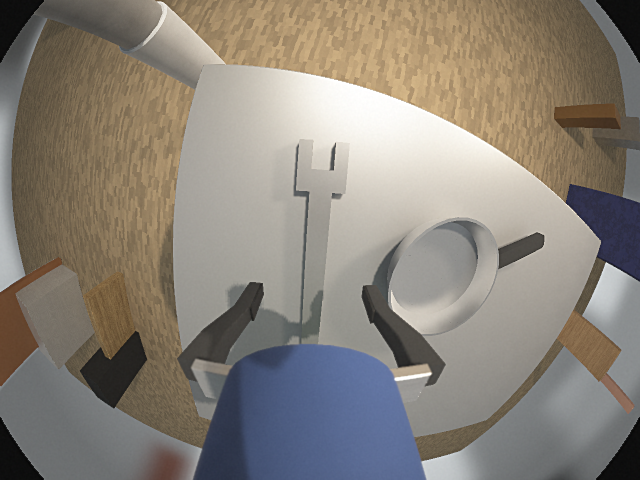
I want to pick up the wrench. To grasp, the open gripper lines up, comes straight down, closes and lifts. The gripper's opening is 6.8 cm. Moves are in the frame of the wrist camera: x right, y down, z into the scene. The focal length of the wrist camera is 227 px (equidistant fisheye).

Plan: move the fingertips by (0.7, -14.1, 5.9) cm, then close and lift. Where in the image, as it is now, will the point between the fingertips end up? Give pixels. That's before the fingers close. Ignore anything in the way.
(321, 133)

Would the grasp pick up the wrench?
No.
